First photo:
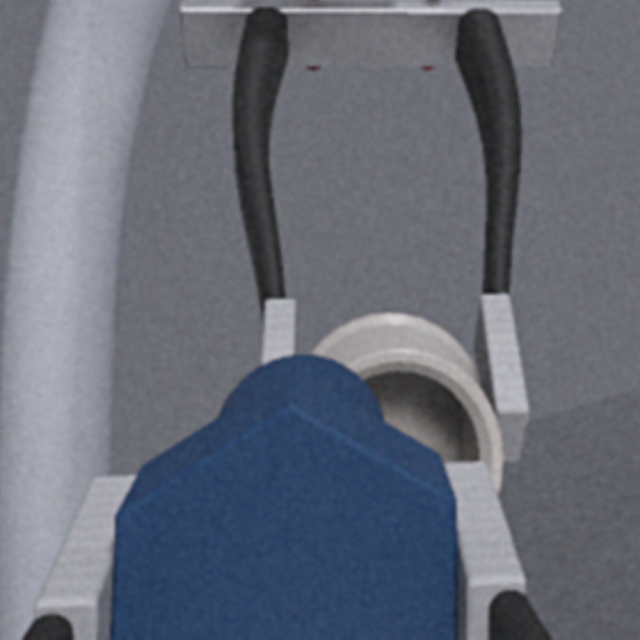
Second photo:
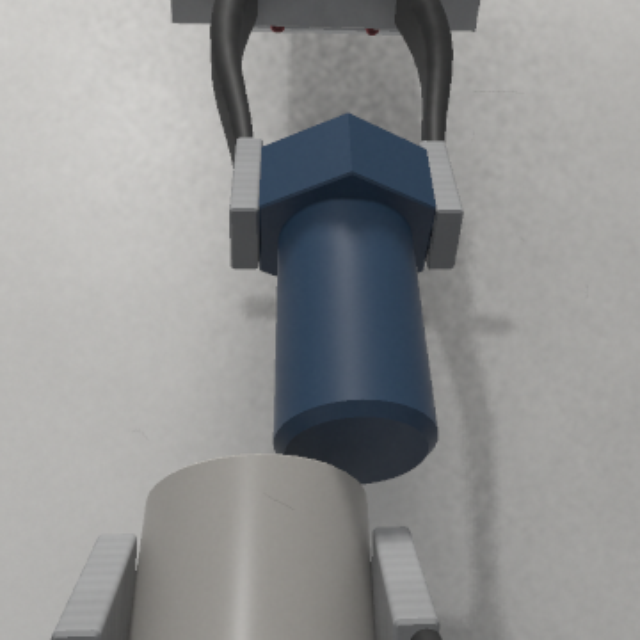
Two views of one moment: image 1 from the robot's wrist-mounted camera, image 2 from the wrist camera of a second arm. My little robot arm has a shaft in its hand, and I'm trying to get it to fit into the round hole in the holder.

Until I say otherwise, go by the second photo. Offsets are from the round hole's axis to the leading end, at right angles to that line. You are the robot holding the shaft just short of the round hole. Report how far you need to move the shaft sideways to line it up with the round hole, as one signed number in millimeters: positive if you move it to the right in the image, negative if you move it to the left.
-17 mm

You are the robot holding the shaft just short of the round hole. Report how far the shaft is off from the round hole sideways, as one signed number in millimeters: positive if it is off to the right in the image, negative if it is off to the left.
+17 mm

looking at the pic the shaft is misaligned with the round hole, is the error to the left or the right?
to the right

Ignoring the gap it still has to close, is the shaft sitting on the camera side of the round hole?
Yes

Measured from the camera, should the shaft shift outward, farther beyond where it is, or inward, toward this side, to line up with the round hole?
Outward
